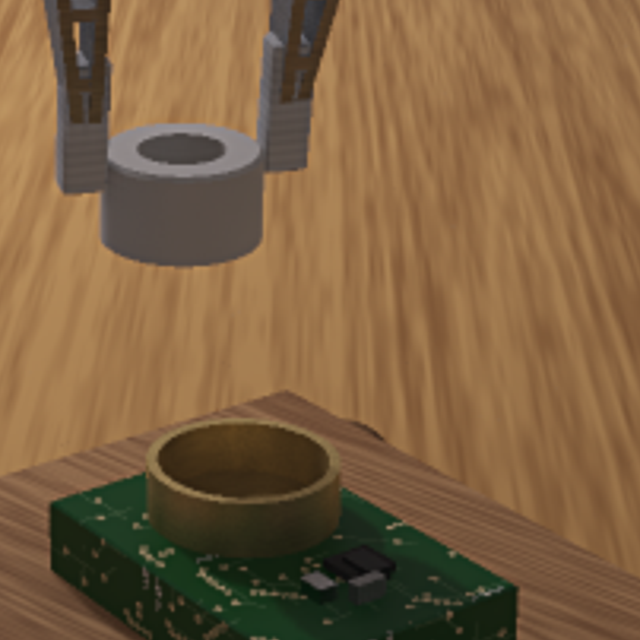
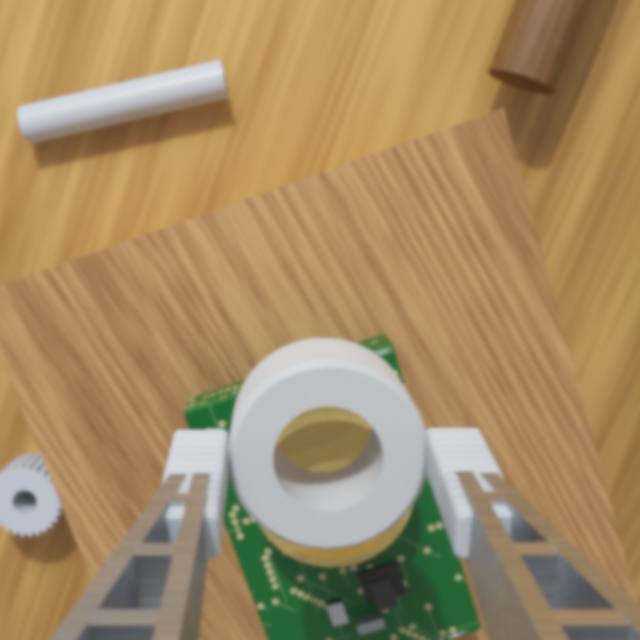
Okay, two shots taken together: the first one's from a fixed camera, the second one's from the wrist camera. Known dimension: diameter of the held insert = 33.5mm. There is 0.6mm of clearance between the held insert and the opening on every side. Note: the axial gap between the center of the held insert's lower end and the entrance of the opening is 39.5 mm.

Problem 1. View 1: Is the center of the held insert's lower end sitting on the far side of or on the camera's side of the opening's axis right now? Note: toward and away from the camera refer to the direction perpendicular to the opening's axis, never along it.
far side
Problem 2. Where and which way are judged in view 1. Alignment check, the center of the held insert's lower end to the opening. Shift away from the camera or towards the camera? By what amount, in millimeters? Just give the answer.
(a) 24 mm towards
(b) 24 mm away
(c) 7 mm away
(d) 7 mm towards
a
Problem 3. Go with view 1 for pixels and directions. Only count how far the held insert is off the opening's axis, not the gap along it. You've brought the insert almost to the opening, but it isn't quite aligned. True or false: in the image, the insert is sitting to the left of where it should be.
True
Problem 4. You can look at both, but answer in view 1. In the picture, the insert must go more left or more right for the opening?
More right
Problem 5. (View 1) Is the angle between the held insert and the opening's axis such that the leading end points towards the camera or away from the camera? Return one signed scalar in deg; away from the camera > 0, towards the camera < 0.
2
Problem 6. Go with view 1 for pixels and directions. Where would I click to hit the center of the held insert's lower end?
[180, 235]
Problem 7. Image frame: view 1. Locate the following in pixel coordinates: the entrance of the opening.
[243, 459]
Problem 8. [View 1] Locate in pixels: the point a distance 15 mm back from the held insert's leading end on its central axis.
[181, 167]
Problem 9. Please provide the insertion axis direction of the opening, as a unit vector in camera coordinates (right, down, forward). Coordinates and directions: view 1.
[0.04, 0.94, 0.35]
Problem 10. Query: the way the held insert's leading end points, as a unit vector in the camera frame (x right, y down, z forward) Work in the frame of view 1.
[0.03, 0.93, 0.38]
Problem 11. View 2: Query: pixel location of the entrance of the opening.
[332, 490]
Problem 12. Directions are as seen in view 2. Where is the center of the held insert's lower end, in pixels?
[322, 425]
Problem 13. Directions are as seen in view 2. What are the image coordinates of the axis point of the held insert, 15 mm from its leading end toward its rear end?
[326, 451]
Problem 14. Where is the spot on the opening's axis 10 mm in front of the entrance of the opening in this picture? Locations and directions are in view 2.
[335, 505]
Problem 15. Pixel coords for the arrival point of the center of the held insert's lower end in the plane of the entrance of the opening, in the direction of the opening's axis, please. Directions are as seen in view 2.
[313, 381]
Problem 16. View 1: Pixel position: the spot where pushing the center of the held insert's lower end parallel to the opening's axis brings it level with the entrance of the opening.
[180, 408]
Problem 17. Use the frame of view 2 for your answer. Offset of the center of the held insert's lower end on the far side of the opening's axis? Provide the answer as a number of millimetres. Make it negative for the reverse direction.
-27
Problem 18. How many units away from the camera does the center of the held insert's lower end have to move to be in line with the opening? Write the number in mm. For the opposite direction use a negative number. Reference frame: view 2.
27
